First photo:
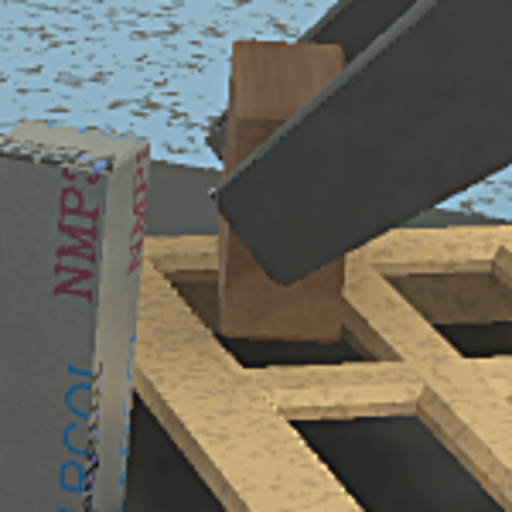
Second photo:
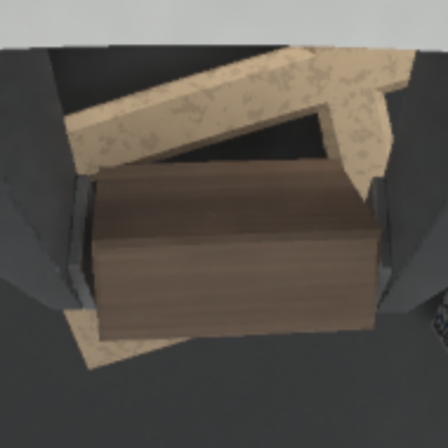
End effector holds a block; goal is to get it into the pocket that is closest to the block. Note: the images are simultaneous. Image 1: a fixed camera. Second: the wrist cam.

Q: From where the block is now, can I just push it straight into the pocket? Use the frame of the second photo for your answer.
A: Not yet. Turn the block 16° anticlockwise, as seen from its back end. Then push it straight in.
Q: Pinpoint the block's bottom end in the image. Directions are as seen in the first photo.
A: x=275, y=296
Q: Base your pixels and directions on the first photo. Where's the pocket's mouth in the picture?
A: x=271, y=306
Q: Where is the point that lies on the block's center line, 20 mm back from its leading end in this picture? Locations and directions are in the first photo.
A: x=286, y=163
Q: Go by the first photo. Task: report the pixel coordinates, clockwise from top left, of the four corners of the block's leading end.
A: x=223, y=253, x=321, y=258, x=332, y=342, x=227, y=337
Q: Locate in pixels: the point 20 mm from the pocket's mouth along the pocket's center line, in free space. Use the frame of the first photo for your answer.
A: x=281, y=174
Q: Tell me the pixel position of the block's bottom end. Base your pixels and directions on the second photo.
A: x=218, y=203
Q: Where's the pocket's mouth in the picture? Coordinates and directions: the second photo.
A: x=212, y=202
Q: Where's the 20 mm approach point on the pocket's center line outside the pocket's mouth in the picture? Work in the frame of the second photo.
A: x=225, y=248
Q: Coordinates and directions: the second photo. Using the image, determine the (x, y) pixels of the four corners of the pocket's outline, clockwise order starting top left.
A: x=74, y=191, x=319, y=115, x=344, y=215, x=111, y=287
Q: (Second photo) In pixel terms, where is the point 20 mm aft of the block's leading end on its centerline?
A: x=230, y=251
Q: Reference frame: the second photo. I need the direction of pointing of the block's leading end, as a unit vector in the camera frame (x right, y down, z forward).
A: [-0.10, -0.48, 0.87]
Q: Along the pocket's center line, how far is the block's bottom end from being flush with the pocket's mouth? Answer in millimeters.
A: 2 mm
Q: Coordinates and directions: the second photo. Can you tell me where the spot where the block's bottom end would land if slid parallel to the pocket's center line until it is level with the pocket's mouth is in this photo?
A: x=217, y=200
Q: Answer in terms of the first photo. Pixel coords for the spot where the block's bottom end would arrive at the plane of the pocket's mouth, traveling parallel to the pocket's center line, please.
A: x=274, y=309
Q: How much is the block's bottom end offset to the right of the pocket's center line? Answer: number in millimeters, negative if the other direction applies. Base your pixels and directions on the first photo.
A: +1
